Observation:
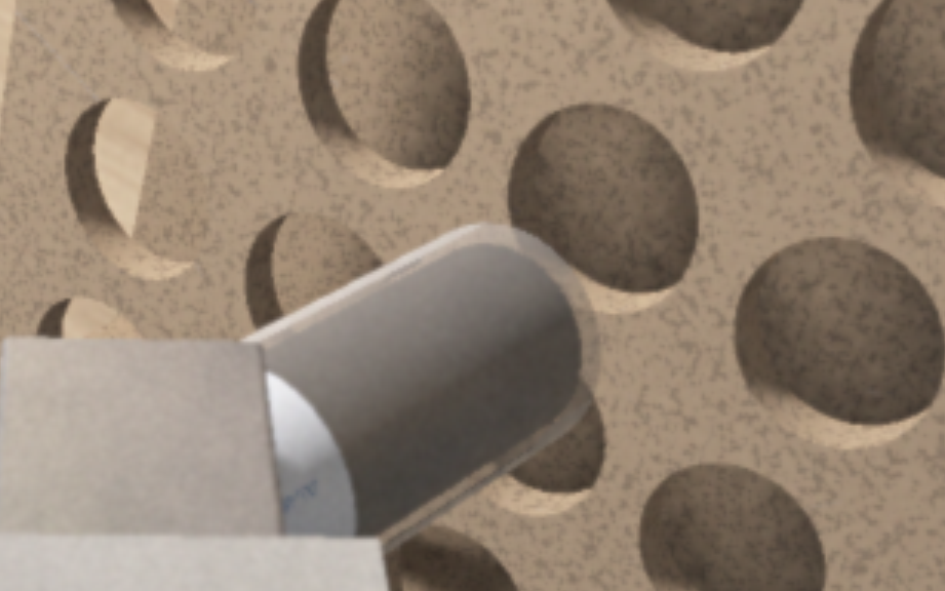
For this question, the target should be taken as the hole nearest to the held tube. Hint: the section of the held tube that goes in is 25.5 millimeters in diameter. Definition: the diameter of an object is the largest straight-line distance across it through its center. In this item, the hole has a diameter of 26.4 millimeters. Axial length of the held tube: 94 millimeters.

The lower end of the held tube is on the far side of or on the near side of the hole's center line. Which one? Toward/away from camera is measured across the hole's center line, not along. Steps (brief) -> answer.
Tip at (505, 335), hole at (600, 211)
Gap along the axis ≈ 36.1 mm
Pushed straight in, it lands at (656, 224)
Its miss has a component of 38.8 px to the near side
Scale that way ≈ 7.15 px/mm
Offset = 38.8 / 7.15 = 5.4 mm
Answer: near side
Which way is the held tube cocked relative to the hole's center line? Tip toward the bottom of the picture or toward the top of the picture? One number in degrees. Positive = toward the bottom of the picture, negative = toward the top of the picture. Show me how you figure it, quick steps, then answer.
Tip at (505, 335)
30 mm back along its center line: (346, 429)
If it were straight, that would be at (355, 445)
The difference has a component of 18.3 px toward the top of the picture
At about 9.88 px/mm, that's 18.3 / 9.88 = 1.9 mm
Its tail end leans asin(1.9 / 30) = 4° that way, so its tip points toward the bottom of the picture
Answer: 4
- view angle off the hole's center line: 34 degrees
